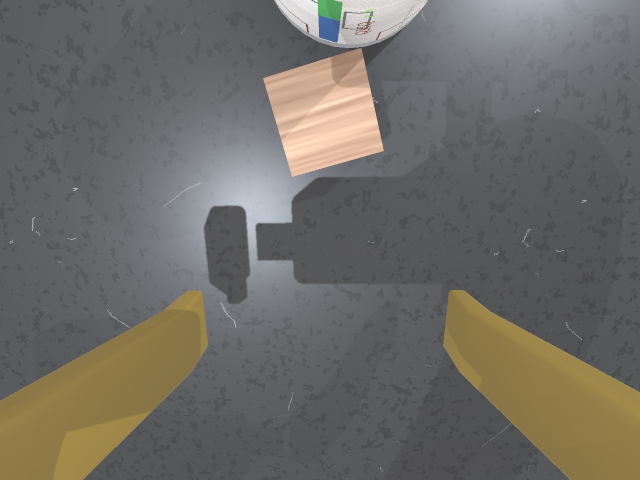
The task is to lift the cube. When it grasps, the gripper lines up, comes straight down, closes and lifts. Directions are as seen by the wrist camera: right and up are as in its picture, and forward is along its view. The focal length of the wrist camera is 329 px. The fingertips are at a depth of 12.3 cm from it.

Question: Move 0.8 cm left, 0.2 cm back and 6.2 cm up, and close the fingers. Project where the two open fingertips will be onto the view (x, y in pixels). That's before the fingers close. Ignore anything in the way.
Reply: [180, 152] and [424, 151]

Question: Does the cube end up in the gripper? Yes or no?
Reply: Yes
